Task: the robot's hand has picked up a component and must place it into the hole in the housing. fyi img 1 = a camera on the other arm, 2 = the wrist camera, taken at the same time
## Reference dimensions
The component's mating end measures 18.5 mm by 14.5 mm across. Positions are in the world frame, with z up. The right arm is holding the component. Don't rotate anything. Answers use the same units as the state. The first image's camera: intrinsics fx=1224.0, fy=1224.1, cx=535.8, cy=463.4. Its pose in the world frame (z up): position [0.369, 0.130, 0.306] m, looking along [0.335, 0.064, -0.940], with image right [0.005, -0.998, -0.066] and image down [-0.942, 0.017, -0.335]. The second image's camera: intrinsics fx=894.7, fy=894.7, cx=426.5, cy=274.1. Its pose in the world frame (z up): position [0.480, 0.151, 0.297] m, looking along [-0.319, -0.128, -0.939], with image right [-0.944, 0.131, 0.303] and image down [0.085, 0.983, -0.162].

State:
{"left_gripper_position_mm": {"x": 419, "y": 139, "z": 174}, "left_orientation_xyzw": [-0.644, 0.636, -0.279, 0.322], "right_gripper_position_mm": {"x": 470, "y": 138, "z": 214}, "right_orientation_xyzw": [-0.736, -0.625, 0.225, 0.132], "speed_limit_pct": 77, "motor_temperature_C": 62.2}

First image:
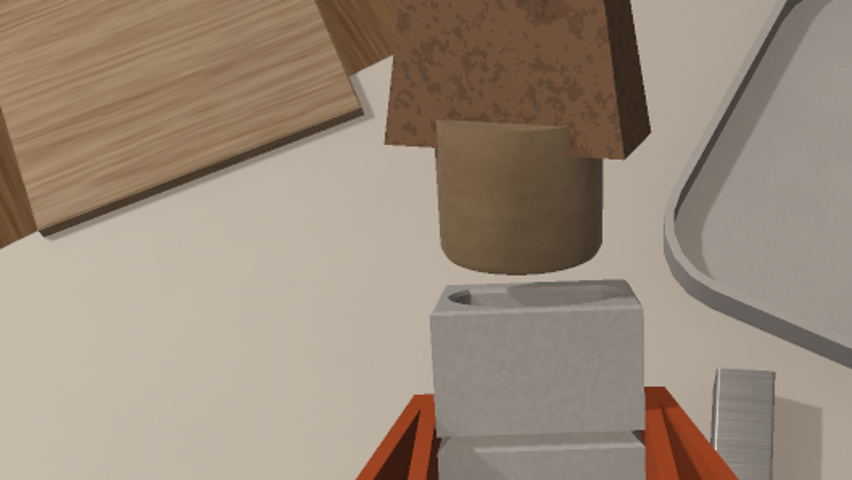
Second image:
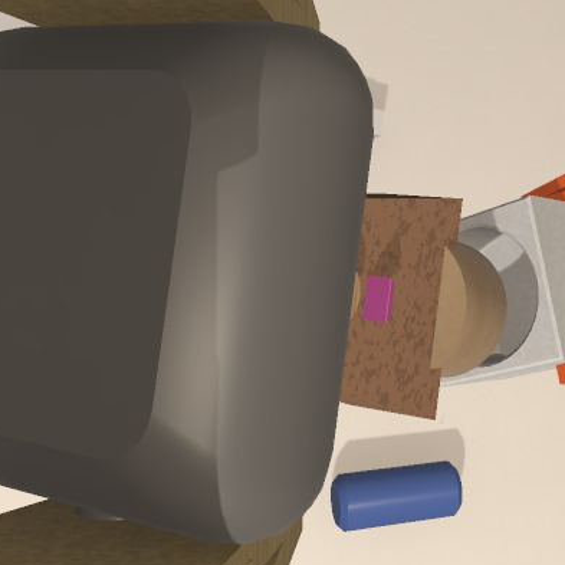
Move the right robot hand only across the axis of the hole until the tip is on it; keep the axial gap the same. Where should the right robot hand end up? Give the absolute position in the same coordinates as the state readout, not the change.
{"x": 469, "y": 136, "z": 216}
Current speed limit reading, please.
77%
